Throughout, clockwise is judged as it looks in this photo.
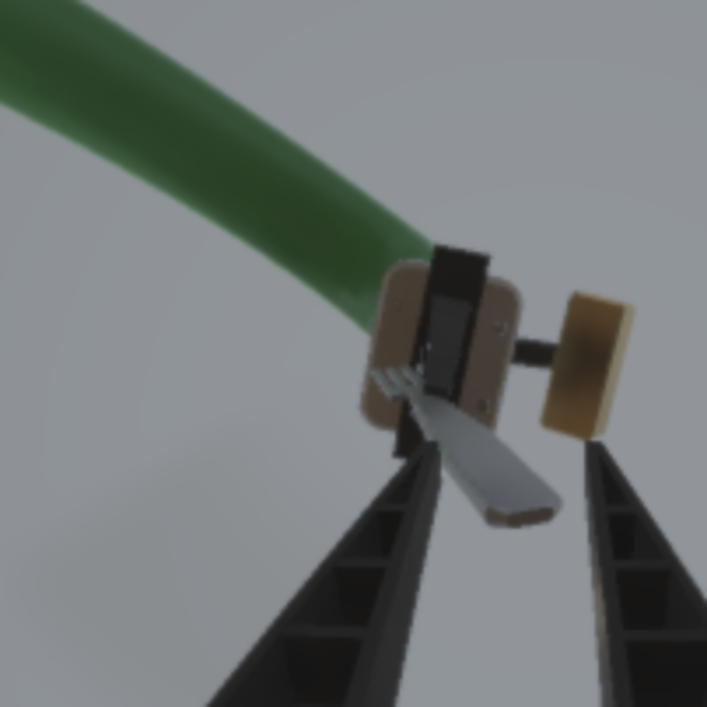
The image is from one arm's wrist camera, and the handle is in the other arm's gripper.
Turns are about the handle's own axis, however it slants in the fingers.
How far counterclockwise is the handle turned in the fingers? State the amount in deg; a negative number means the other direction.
16

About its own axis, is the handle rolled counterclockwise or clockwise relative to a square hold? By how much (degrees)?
counterclockwise, 16°
